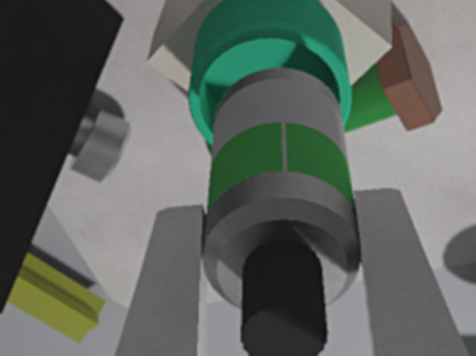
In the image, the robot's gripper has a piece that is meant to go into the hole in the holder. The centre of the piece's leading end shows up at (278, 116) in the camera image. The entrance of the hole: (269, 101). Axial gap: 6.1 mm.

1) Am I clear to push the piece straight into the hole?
No. Shift the piece 0.14 cm to the left. Then guide it straight in.

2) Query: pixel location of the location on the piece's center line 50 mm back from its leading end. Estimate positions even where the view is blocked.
(284, 335)

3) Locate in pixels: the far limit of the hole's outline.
(271, 158)

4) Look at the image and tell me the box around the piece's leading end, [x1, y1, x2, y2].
[227, 72, 329, 158]

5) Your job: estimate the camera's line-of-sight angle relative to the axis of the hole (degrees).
32 deg

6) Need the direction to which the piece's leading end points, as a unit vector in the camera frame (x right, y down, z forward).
[-0.03, -0.52, 0.86]

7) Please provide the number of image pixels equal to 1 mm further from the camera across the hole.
4.8

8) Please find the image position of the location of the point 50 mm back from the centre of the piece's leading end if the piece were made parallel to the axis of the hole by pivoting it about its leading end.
(284, 335)

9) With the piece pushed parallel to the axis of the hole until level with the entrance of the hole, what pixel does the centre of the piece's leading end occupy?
(277, 98)
